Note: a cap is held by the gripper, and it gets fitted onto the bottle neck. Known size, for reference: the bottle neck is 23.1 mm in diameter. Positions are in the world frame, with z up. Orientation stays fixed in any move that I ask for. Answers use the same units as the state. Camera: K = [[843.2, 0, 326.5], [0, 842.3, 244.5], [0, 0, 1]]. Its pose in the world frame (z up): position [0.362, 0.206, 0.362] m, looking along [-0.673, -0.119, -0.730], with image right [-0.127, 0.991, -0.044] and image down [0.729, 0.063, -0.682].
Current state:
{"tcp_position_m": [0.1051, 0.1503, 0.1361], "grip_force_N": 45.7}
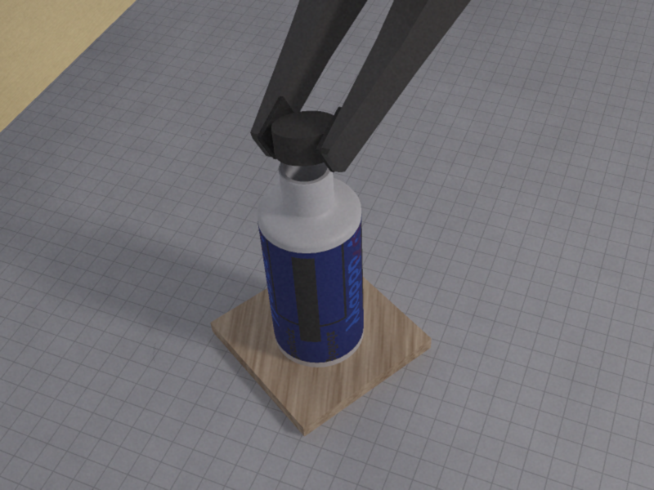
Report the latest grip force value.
45.7 N

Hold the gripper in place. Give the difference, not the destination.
[0.0000, 0.0000, 0.0000]
